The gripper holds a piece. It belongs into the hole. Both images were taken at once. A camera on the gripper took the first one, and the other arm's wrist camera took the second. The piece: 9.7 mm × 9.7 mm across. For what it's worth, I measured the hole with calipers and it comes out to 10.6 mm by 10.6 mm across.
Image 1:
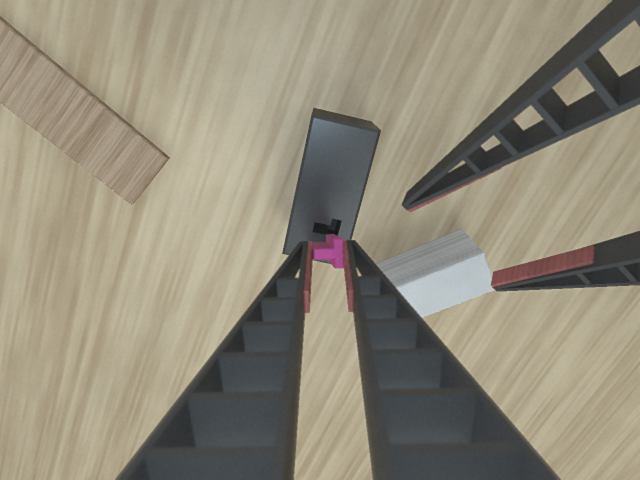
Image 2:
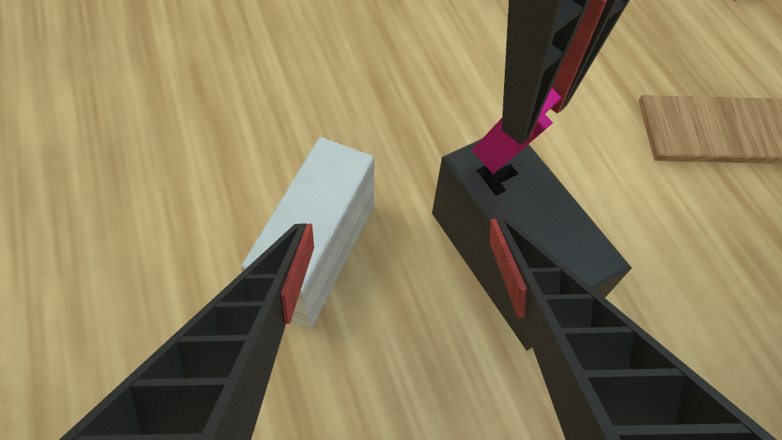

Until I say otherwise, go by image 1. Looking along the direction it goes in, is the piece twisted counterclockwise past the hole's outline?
Yes.

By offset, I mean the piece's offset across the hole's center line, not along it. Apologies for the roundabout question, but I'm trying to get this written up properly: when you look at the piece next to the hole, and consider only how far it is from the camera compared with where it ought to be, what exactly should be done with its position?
Move it closer to the camera

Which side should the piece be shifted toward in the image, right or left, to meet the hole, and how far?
Right, 1.8 mm

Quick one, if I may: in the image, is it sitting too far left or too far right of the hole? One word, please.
left

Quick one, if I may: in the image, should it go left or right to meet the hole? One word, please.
right

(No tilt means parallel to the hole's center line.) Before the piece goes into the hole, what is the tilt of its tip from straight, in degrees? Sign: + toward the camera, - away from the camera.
-18°

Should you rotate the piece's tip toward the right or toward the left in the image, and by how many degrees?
Toward the right, 4°

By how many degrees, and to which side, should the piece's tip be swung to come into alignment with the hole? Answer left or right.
4 degrees, right

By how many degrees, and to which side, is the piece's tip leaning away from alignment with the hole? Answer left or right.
4 degrees, left
